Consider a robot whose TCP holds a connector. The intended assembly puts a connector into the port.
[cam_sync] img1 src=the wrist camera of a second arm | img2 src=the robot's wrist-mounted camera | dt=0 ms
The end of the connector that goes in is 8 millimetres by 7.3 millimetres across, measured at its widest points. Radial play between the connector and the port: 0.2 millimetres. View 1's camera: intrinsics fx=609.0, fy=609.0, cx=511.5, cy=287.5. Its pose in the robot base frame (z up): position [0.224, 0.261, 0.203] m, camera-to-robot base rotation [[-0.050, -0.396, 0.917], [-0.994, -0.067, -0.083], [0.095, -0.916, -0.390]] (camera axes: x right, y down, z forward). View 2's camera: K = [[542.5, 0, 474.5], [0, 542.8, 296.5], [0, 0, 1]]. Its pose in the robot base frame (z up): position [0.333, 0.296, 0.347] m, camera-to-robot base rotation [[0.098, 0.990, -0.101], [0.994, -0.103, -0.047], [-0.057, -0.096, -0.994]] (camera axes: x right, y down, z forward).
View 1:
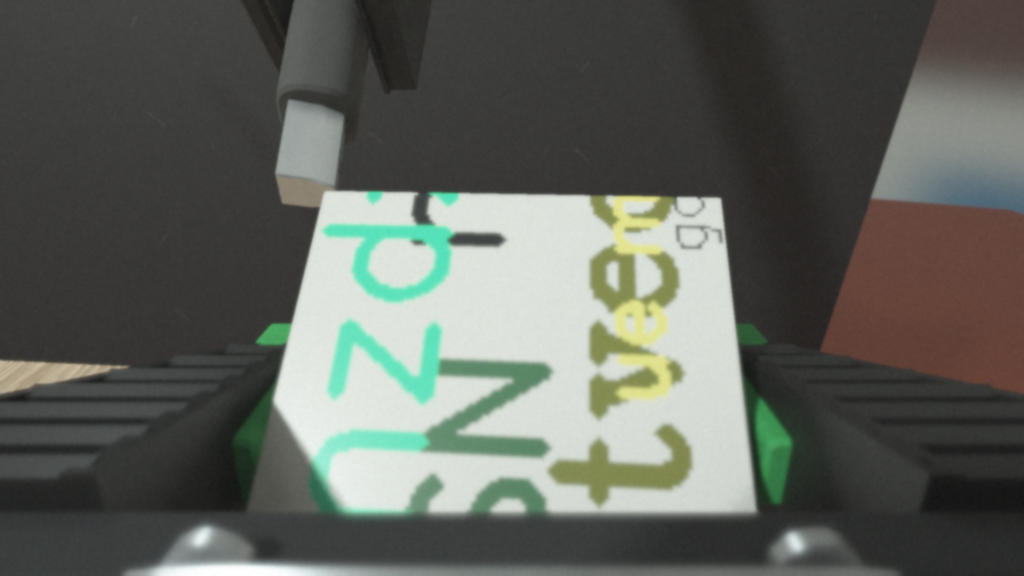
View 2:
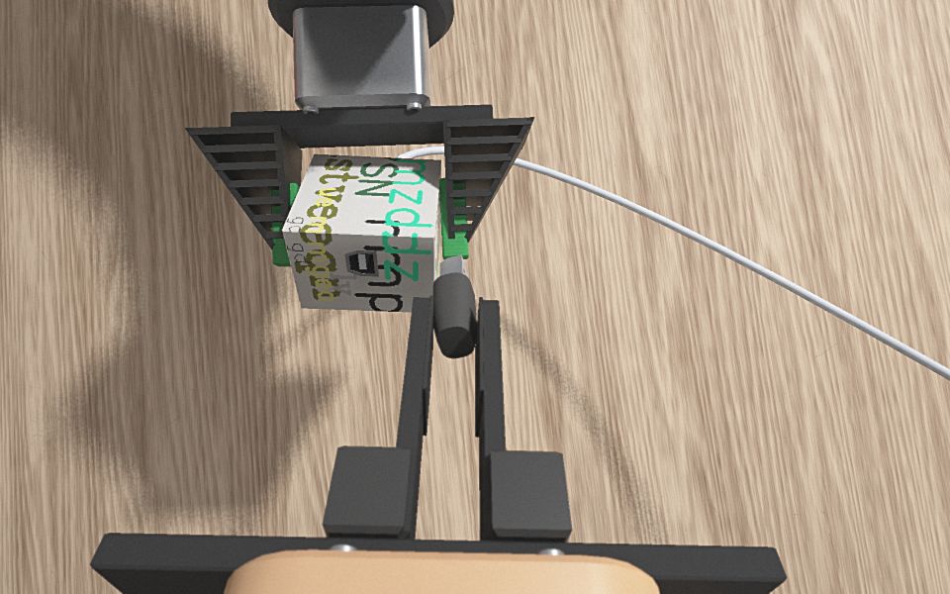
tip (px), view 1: (307, 193)
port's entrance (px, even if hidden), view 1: (522, 245)
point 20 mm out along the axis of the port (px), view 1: (529, 130)
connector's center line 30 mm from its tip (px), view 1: (333, 21)
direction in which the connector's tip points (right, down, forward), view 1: [-0.01, 0.93, -0.36]
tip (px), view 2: (453, 267)
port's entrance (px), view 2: (361, 263)
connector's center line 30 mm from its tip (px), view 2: (455, 331)
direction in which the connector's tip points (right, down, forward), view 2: [-0.05, -0.62, 0.79]
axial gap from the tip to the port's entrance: 4.8 mm
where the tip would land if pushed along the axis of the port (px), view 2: (454, 257)
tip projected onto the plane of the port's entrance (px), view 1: (299, 223)
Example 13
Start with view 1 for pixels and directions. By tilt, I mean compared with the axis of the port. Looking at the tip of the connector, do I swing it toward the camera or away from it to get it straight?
Toward
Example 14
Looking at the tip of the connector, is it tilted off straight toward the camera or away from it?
Away
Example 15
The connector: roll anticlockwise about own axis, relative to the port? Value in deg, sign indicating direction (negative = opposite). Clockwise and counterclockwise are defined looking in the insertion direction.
17.2
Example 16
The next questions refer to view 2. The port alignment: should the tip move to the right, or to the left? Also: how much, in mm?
left, 28.6 mm
